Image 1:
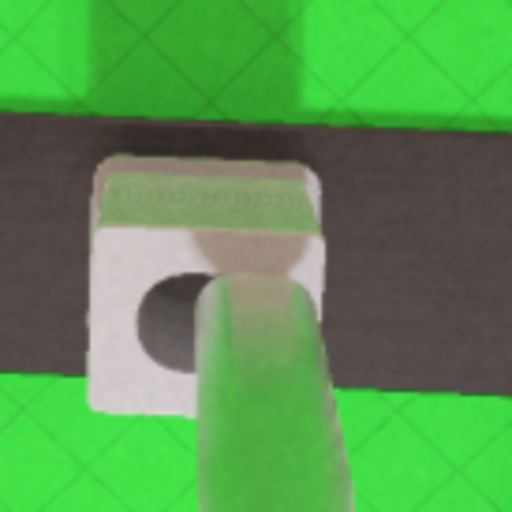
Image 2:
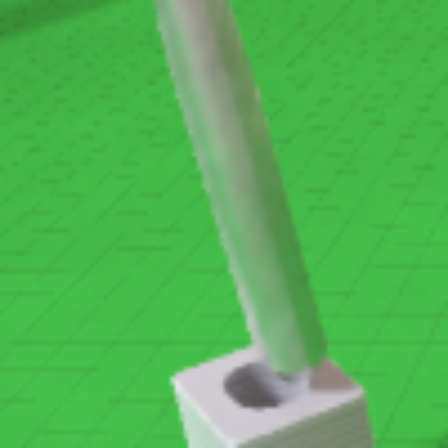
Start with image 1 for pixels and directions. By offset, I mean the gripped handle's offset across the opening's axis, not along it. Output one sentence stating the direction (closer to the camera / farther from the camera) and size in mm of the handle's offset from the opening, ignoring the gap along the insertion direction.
The handle is 4 mm closer to the camera.
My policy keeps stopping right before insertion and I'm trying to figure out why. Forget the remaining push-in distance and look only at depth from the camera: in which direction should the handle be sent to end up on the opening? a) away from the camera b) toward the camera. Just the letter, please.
a
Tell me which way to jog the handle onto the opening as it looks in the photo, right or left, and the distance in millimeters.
Left, 7 millimeters
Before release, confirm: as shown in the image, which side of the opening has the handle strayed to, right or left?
Right
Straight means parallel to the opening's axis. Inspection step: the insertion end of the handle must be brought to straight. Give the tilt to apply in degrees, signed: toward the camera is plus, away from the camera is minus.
-4.3°
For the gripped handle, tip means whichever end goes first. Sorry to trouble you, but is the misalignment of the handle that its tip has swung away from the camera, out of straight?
No
